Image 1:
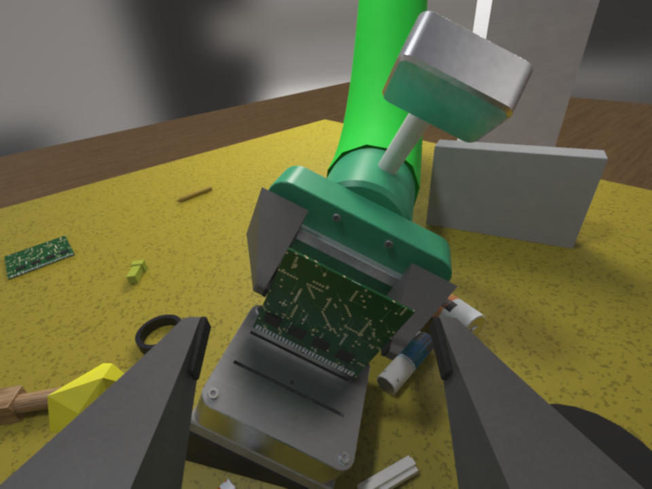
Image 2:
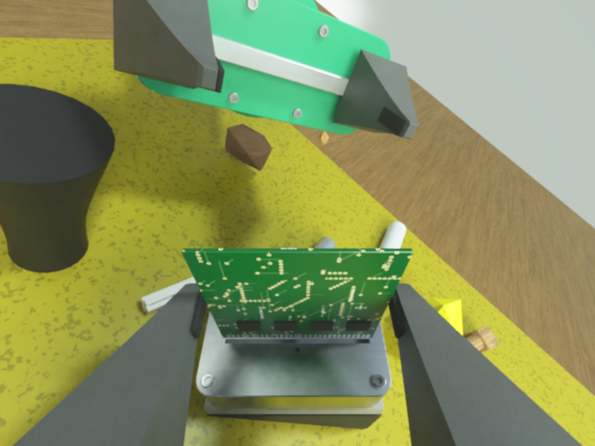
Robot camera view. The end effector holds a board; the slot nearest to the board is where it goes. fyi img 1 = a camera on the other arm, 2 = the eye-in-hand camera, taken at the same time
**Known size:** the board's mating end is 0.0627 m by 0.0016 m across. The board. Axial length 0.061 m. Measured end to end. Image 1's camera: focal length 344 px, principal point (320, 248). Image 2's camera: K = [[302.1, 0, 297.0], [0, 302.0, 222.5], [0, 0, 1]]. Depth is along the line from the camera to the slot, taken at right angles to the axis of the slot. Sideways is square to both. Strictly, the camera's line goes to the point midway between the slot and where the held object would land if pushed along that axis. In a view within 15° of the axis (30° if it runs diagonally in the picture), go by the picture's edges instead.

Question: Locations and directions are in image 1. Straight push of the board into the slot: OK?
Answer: Yes. It's lined up and straight, so slide it straight in.
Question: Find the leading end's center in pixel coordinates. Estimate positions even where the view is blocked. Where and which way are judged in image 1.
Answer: (304, 351)
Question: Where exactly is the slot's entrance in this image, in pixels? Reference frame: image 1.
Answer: (300, 357)
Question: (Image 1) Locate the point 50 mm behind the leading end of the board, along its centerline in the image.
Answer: (341, 295)
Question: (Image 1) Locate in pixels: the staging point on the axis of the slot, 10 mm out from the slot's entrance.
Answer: (307, 347)
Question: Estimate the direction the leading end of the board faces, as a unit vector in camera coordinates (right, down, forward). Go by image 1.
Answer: [-0.37, 0.70, 0.61]
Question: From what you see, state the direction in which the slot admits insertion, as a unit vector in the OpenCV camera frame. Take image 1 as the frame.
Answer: [-0.37, 0.70, 0.61]
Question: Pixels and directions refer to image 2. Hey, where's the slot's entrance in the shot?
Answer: (297, 341)
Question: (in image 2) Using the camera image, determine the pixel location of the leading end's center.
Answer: (297, 336)
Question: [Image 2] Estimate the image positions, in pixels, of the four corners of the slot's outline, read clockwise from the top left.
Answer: (227, 338), (367, 338), (368, 343), (226, 343)
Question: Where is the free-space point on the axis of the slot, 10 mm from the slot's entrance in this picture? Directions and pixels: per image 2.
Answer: (297, 332)
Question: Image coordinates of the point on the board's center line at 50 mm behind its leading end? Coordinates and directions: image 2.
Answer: (297, 271)
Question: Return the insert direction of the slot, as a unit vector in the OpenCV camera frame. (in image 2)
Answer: [0.00, 0.66, 0.75]
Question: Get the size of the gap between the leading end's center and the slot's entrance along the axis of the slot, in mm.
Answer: 5.7 mm
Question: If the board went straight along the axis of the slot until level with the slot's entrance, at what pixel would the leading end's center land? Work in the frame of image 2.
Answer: (297, 341)
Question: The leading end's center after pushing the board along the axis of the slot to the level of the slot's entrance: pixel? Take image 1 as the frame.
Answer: (300, 357)
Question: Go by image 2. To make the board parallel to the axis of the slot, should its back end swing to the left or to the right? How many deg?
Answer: 0.0°
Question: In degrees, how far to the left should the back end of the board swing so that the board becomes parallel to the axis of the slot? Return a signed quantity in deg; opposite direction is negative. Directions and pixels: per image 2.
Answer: 0.0
